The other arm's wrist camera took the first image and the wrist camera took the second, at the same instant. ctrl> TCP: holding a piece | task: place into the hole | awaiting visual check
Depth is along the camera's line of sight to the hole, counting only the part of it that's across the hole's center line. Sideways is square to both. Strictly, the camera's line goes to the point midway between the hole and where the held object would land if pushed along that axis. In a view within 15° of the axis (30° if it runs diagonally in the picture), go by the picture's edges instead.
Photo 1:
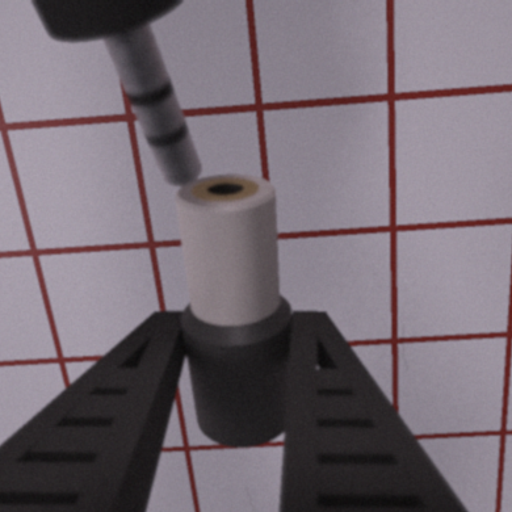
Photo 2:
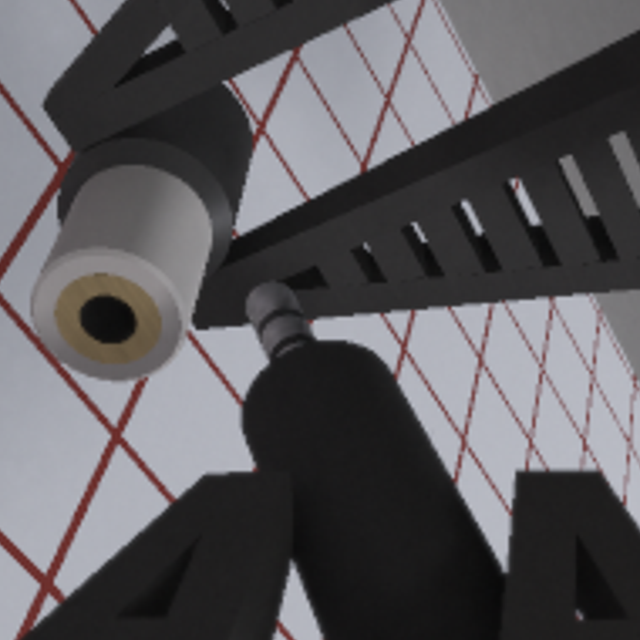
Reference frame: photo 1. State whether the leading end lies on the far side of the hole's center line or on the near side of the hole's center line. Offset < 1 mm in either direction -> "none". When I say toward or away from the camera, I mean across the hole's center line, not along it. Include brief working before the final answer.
Photo 1: leading end at (184, 178), hole at (225, 189)
Photo 2: leading end at (268, 300), hole at (108, 319)
Let g be the gap along the axis, d the offset away from photo 1's camera, and s the offset to the right in photo 1
s ≈ -3.8 mm
In photo 1 it looks 1.2 mm out along the axis: 0.94 g + 0.33 d + 0.01 s = 1.2
In photo 2 it looks -5.1 mm out along the axis: 0.54 g + 0.74 d - 0.4 s = -5.1
Solving: g = 6.0 mm, d = -13.3 mm
Answer: near side
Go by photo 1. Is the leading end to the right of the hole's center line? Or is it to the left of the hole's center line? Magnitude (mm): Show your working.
Leading end at (184, 178), hole at (225, 189)
Gap along the axis ≈ 6.0 mm
Pushed straight in, it lands at (193, 240)
Its miss has a component of 37.3 px left
Scale that way ≈ 9.68 px/mm
Offset = 37.3 / 9.68 = 3.9 mm
Answer: left, 3.9 mm
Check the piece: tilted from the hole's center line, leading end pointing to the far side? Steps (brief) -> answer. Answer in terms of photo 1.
If it were straight, the piece would be seen about 72° from end-on
It's seen about 59° from end-on
Its tail end leans 72 - 59 = 13° to the near side, so its leading end points to the far side
Answer: yes
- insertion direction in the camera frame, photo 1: [0.01, 0.84, 0.54]
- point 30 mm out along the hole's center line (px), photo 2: (11, 582)
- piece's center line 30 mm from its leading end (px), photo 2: (397, 569)
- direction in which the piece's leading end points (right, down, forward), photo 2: [-0.36, -0.56, 0.74]
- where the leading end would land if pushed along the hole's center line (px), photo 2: (276, 260)
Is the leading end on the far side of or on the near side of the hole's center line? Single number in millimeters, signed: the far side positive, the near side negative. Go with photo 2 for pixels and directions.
-8.9
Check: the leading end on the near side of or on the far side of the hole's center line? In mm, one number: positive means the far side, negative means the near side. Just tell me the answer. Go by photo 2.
-8.9
